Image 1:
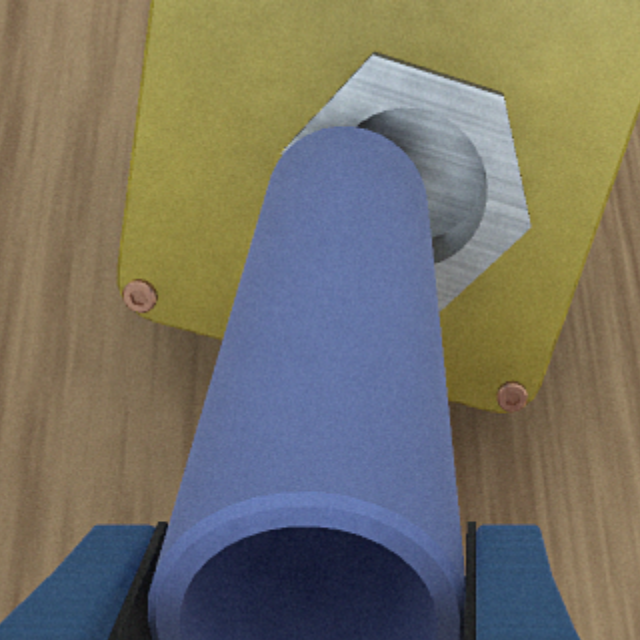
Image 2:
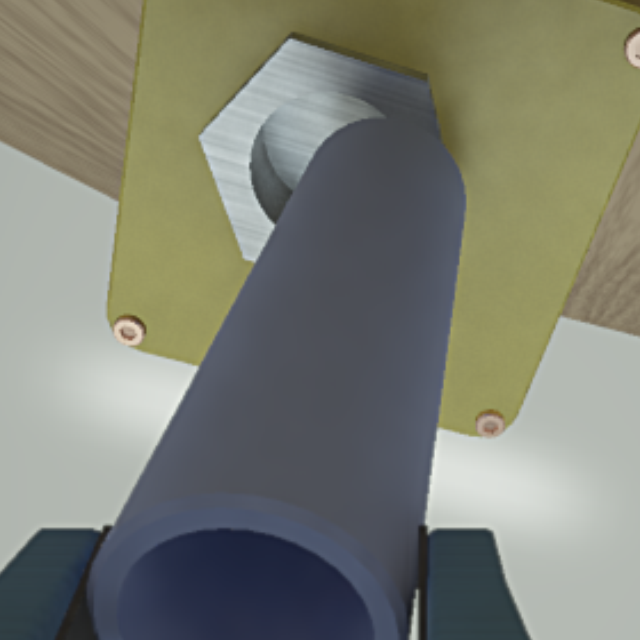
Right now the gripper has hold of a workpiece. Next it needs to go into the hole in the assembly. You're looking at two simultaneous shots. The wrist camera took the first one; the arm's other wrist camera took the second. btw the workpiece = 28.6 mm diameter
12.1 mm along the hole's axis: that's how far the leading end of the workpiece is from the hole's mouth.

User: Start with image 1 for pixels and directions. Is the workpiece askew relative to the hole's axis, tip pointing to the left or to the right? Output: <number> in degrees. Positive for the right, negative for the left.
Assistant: -3
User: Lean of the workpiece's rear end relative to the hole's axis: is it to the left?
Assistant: No
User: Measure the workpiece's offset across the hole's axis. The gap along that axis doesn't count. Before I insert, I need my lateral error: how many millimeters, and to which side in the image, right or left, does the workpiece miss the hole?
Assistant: 10 mm, left
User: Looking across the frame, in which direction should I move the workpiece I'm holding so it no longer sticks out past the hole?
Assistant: To the right.
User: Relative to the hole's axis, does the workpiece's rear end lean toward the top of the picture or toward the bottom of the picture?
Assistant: Down
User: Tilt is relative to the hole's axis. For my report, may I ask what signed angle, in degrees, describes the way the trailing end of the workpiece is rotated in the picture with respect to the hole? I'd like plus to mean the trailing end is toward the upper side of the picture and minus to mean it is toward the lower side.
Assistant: -4°
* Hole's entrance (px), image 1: (408, 190)
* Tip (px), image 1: (347, 209)
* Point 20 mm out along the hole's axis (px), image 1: (403, 220)
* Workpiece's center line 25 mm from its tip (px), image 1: (343, 262)
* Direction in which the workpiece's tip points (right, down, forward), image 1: [-0.07, -0.57, 0.82]
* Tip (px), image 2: (384, 201)
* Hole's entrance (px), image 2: (330, 175)
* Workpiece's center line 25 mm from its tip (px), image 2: (366, 256)
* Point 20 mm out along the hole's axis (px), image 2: (320, 221)
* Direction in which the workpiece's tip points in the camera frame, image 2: [0.07, -0.57, 0.82]
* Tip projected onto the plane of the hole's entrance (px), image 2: (387, 175)
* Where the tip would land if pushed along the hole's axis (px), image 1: (353, 191)
